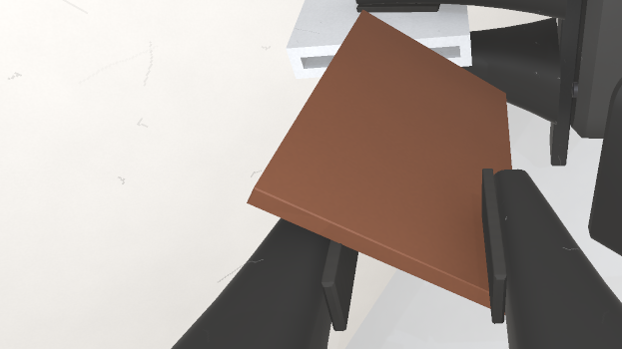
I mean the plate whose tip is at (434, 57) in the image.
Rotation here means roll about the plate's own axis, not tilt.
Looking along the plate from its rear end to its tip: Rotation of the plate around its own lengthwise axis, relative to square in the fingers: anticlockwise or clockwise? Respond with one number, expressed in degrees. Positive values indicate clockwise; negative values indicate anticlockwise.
32.0
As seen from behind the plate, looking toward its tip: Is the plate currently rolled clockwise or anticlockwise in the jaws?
Clockwise
